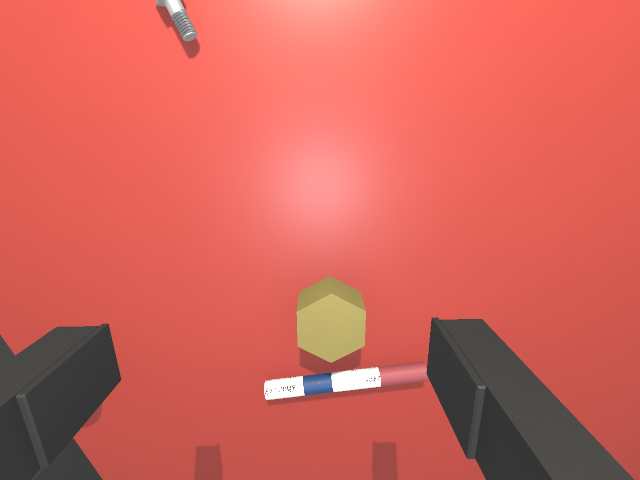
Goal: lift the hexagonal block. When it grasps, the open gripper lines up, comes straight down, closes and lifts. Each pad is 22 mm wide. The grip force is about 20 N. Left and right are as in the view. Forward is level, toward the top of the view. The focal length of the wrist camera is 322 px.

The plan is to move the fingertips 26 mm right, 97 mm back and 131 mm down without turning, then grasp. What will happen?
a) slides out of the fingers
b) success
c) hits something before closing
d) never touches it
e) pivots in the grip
a

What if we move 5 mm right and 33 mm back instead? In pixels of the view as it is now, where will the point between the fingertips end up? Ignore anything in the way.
(290, 427)

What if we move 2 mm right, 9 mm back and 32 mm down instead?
(286, 321)

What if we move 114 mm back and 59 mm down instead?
(293, 452)

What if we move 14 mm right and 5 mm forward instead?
(315, 335)
